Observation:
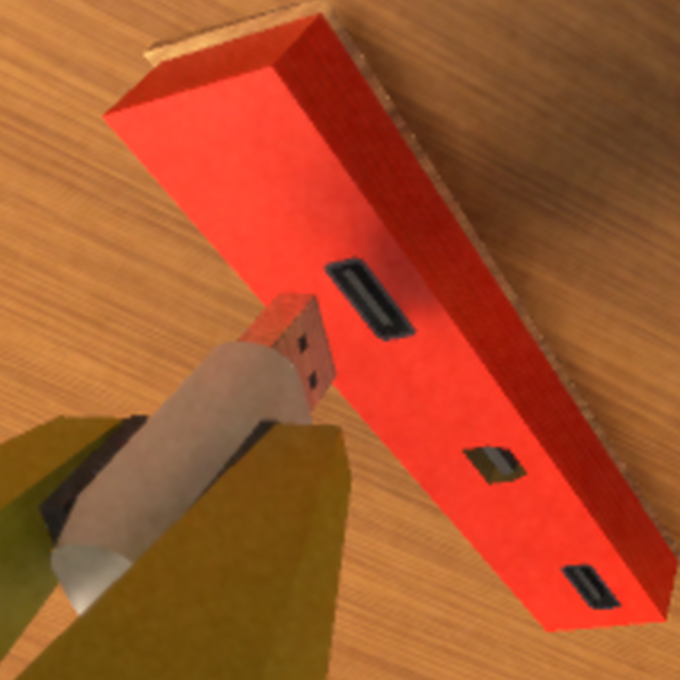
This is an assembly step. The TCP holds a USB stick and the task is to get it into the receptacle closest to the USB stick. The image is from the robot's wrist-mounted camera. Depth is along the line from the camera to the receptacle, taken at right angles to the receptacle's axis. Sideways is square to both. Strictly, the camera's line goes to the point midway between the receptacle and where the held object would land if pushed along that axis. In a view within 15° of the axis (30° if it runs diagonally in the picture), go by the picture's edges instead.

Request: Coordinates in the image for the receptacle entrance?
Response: (371, 300)

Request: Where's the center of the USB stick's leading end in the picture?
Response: (309, 334)

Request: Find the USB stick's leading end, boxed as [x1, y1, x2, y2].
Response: [279, 290, 338, 376]

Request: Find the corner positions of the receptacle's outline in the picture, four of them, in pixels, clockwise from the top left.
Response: (328, 268), (359, 261), (411, 331), (382, 337)

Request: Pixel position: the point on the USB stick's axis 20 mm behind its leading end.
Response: (227, 438)

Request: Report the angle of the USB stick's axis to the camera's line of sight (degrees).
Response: 43°

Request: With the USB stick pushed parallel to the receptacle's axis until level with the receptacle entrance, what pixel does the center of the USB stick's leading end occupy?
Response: (349, 271)

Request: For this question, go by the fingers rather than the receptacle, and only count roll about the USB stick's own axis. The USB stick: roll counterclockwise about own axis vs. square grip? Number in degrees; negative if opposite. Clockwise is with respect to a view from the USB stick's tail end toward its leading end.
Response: 0

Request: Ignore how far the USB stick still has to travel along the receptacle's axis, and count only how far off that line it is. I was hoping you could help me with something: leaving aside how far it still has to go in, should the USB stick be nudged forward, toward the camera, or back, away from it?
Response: back

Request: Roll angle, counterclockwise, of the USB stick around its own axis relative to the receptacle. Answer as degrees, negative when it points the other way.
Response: -20

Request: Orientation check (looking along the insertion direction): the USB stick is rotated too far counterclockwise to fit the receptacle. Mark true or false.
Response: False

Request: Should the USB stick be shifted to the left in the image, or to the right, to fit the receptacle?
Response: It should be shifted to the right.

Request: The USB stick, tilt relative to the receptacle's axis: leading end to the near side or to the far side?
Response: far side

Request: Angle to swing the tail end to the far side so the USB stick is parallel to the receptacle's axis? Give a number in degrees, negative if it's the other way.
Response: 9

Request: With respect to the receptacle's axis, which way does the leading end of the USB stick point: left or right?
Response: right

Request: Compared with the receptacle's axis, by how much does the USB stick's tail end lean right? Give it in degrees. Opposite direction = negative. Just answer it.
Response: -4
